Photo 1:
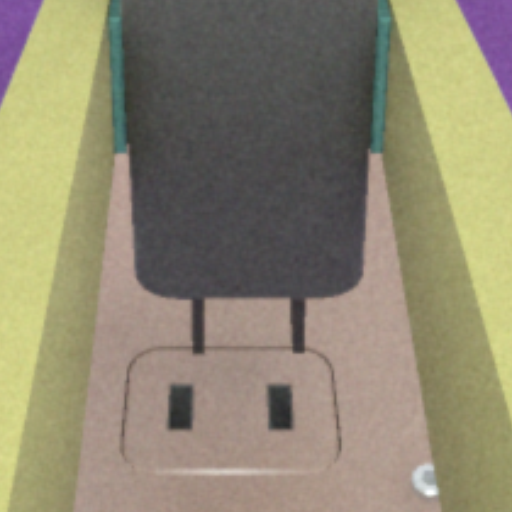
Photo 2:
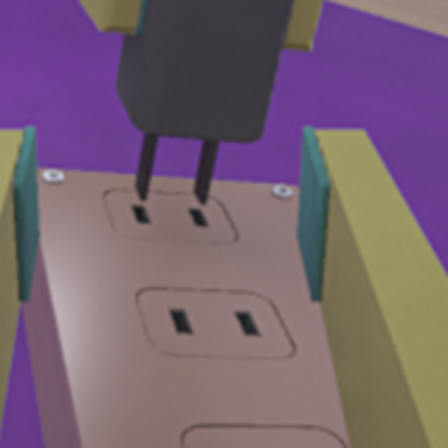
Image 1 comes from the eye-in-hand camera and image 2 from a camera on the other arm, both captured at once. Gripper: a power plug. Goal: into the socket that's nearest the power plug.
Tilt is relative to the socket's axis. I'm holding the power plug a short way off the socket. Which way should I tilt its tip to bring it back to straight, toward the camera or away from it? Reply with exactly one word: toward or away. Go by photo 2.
away
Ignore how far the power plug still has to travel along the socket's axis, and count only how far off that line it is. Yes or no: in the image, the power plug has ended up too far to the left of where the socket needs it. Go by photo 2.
Yes
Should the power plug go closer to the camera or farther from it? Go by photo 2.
Farther
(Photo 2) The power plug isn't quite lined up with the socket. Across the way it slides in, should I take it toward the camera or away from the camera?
away
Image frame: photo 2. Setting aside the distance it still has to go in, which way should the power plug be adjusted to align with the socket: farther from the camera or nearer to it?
Farther
